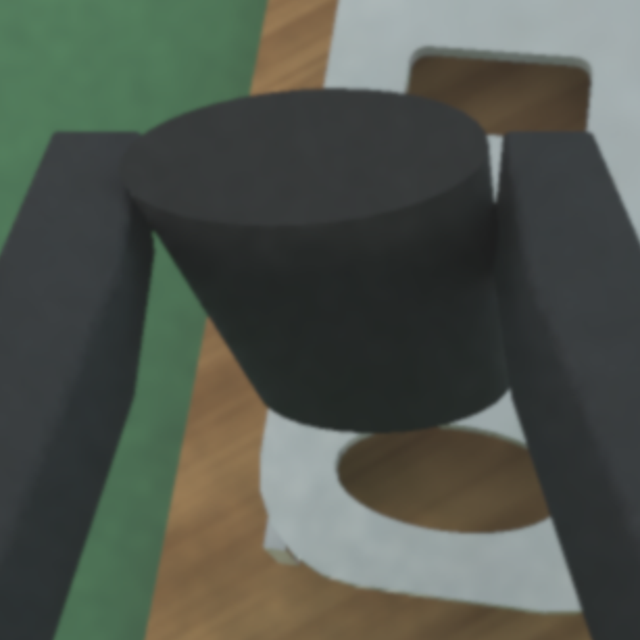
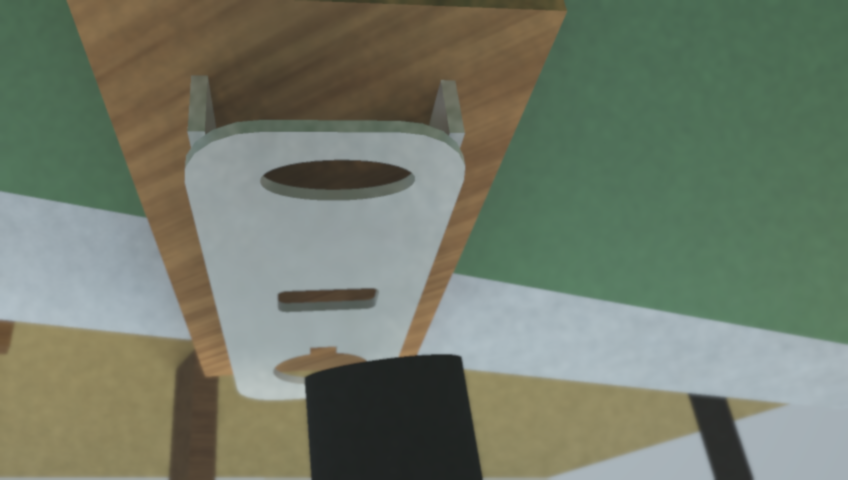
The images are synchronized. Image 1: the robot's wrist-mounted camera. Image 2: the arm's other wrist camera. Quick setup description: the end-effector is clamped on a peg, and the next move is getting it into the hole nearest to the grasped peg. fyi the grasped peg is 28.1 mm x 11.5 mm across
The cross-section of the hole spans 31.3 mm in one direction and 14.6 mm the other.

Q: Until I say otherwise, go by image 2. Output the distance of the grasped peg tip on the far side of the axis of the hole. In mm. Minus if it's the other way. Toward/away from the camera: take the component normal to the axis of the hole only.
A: +1.9
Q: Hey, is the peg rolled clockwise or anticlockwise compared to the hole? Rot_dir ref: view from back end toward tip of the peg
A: Anticlockwise
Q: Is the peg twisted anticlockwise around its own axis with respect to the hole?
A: Yes
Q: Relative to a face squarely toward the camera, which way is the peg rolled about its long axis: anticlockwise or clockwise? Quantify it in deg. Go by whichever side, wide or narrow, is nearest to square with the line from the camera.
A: 0°
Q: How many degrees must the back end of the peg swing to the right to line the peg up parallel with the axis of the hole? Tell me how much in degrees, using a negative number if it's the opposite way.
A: -2
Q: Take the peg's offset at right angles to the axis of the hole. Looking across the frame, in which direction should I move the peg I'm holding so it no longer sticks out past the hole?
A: To the left.
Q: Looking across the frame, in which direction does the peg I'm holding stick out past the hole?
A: To the right.
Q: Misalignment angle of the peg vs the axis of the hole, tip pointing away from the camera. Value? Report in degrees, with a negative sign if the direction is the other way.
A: -2
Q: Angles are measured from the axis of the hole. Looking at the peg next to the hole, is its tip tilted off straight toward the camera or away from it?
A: Its tip is tilted off toward the camera.
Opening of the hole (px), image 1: (449, 477)
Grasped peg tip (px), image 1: (383, 382)
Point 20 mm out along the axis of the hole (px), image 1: (442, 442)
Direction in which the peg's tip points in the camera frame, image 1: [0.15, 0.41, 0.90]
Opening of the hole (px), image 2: (339, 181)
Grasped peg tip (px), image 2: (383, 368)
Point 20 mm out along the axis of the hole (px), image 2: (345, 269)
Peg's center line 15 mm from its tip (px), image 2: (394, 455)
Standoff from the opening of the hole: 39.1 mm
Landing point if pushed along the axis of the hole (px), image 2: (366, 184)
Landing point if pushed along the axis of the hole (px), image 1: (407, 462)
